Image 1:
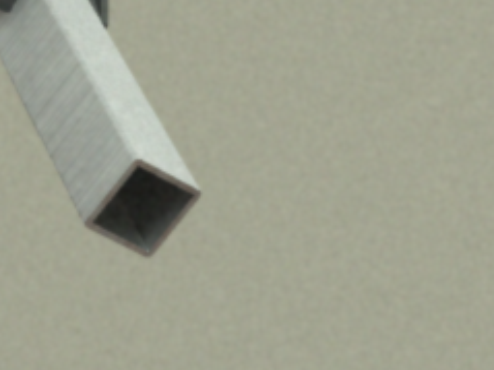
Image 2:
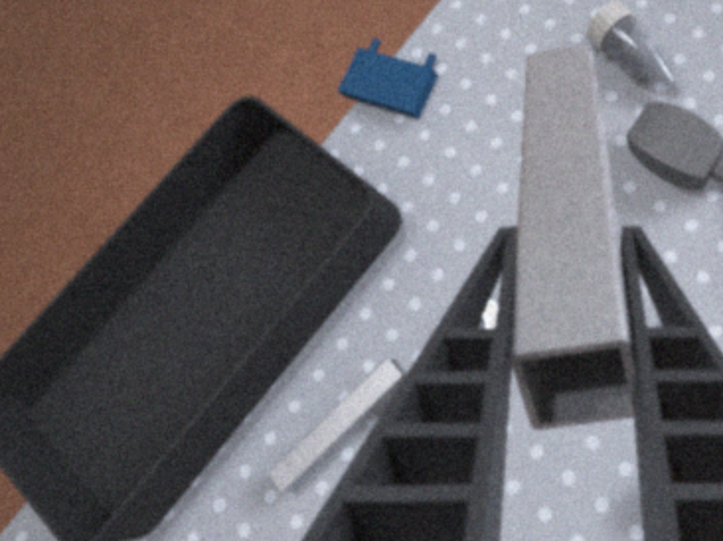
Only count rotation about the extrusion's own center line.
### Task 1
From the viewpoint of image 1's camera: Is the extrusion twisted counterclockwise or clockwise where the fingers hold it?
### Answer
clockwise
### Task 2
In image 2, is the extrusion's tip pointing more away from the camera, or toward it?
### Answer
away
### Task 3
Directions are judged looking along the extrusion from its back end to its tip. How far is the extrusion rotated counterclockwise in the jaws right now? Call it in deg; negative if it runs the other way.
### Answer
9
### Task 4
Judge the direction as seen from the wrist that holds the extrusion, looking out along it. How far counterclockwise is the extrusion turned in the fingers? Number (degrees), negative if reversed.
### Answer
9
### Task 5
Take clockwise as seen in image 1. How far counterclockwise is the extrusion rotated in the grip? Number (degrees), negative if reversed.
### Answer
-9
